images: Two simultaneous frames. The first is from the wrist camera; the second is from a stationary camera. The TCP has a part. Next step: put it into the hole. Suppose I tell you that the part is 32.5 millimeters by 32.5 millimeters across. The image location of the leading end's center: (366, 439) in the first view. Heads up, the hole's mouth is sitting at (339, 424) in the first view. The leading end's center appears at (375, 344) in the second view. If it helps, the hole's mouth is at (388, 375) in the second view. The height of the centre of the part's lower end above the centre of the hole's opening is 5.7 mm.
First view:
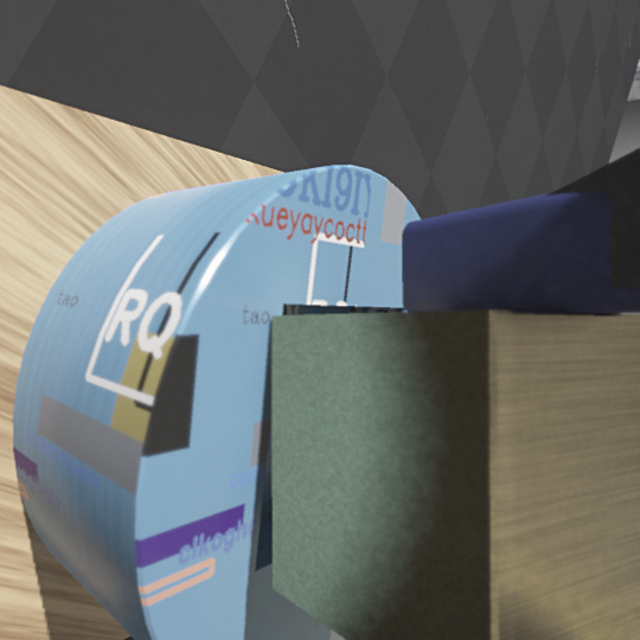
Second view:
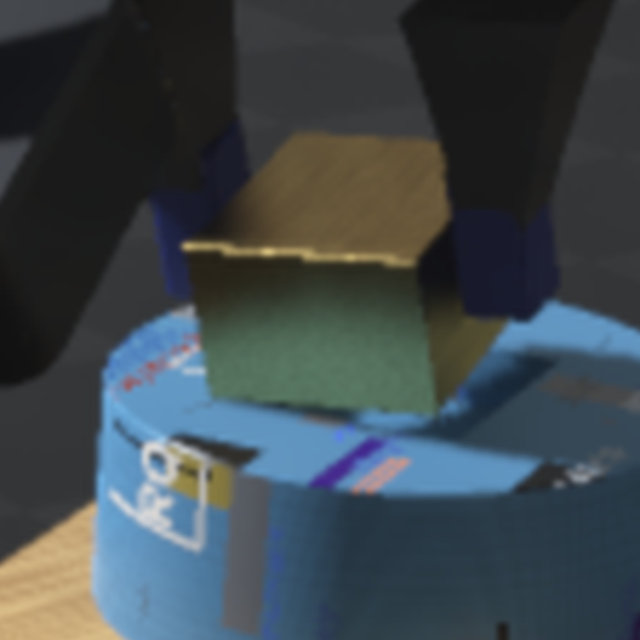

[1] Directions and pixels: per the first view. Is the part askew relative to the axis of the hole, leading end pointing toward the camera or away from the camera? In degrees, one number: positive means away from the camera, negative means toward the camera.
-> 15

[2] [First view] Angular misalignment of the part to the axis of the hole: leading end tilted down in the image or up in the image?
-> down

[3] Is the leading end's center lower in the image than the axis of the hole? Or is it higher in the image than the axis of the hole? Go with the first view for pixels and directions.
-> lower

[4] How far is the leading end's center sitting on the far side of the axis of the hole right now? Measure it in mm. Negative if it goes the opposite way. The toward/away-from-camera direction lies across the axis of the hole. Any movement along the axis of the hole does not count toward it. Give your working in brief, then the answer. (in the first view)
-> The first view: leading end at (366, 439), hole at (339, 424)
The second view: leading end at (375, 344), hole at (388, 375)
Let g be the gap along the axis, d the offset away from the first view's camera, and s the offset downward in the first view
s ≈ 1.0 mm
In the first view it looks 3.4 mm out along the axis: 0.91 g + 0.41 d = 3.4
In the second view it looks -2.0 mm across the axis (right is positive): 0.63 d + 0.78 s = -2.0
Solving: g = 5.7 mm, d = -4.4 mm
Final answer: -4.4

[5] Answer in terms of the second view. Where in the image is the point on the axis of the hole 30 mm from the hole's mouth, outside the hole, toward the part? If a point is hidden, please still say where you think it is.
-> (405, 160)

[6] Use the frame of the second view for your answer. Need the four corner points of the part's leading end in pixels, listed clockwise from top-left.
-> (318, 277), (535, 292), (438, 418), (209, 399)

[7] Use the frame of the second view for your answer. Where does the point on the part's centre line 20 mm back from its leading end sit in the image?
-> (355, 210)

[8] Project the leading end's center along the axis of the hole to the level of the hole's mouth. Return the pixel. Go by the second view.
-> (372, 385)

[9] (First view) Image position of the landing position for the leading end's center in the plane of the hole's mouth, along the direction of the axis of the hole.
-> (323, 426)

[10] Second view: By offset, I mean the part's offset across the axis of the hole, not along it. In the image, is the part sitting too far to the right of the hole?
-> No

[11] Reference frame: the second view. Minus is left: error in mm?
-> -2.0 mm

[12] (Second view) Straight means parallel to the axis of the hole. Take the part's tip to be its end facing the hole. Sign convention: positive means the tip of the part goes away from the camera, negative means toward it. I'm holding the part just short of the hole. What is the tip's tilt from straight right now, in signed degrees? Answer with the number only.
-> 9

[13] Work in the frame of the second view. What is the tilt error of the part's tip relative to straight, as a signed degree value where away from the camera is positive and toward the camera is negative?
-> +9°
